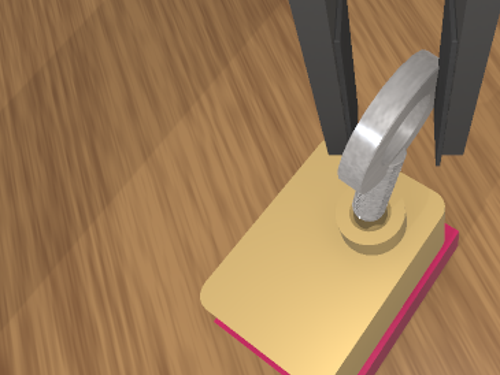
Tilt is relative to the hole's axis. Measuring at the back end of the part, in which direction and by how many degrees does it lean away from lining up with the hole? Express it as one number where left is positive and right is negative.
-14°
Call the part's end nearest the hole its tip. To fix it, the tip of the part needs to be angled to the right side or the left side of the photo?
It needs to be angled to the right side.
